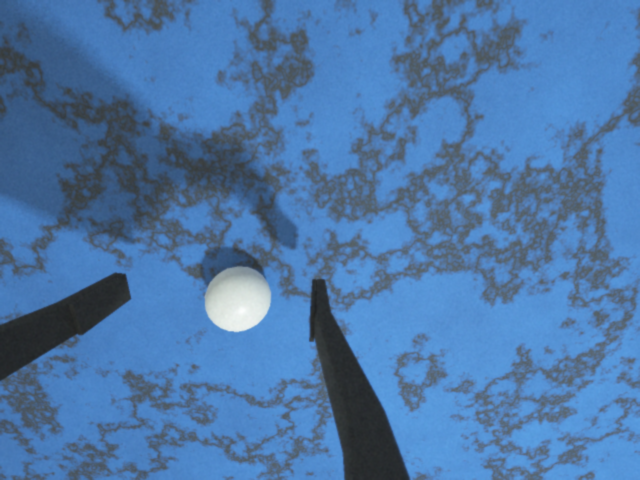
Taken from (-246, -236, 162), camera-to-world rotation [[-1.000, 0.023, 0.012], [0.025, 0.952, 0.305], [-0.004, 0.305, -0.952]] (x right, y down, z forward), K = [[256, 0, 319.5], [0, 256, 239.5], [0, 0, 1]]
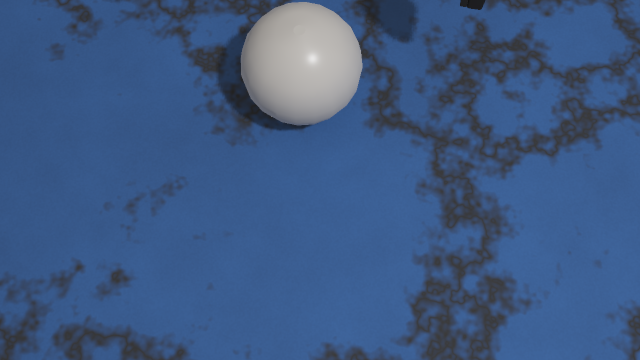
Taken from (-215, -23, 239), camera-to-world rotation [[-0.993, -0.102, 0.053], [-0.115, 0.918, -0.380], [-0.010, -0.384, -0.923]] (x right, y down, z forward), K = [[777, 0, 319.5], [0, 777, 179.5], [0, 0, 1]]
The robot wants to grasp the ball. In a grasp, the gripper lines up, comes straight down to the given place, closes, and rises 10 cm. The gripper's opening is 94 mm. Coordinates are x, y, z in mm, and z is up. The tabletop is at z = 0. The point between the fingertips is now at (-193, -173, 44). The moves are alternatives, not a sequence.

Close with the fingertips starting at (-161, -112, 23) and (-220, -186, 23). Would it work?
Yes.

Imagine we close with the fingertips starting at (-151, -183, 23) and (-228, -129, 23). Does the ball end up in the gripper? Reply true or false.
true

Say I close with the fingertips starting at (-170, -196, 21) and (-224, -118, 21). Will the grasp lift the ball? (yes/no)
yes

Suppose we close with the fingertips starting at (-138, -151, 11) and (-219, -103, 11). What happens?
The fingers miss it, and close on air.

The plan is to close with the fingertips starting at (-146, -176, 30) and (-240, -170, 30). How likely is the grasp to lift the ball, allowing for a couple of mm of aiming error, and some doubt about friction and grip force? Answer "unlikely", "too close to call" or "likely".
unlikely

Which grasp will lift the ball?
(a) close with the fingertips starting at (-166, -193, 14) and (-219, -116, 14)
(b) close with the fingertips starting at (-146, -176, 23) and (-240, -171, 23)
(a)

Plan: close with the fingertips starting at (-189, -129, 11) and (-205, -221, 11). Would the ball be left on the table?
No
